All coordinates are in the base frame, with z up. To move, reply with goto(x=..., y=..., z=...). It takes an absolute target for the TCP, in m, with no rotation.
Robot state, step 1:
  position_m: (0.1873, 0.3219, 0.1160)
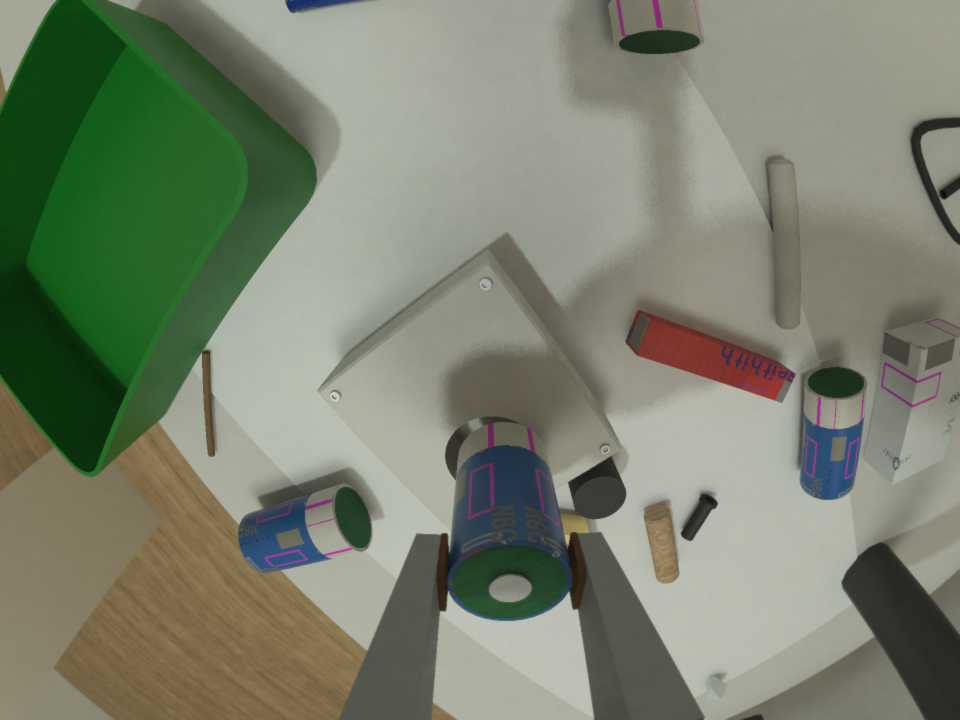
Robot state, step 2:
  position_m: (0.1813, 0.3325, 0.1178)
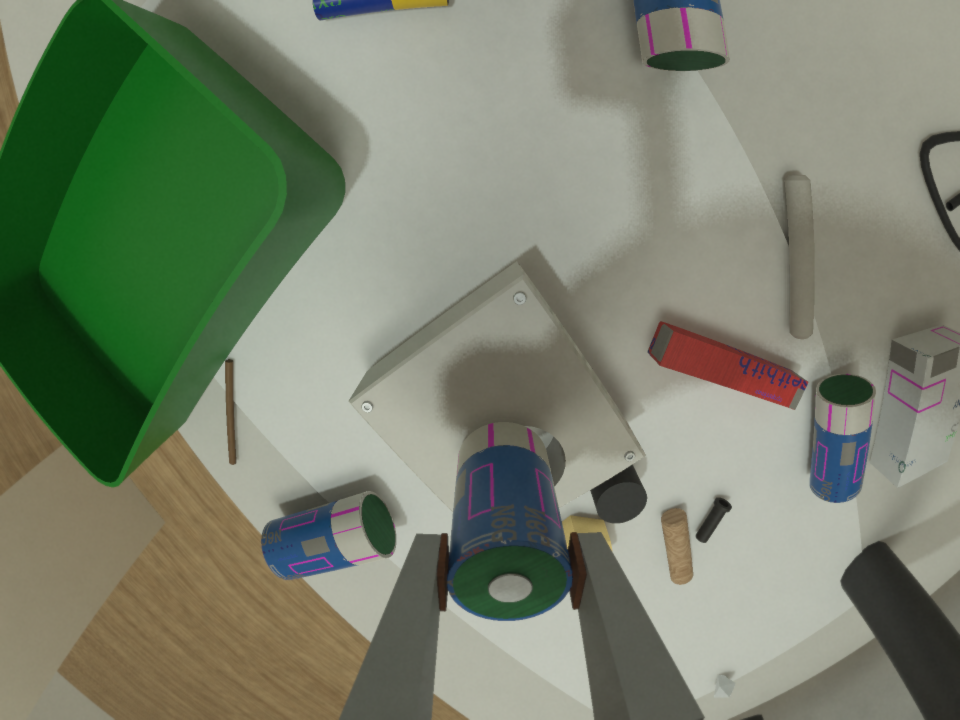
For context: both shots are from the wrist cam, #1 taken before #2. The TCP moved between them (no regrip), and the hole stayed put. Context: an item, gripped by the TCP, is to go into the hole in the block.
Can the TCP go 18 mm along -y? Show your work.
Now at (0.1813, 0.3325, 0.1178)
Move by (0.0000, -0.0180, 0.0000)
x: 0.1813 + 0.0000 = 0.1813
y: 0.3325 - 0.0180 = 0.3145
z: 0.1178 + 0.0000 = 0.1178
Answer: goto(x=0.1813, y=0.3145, z=0.1178)
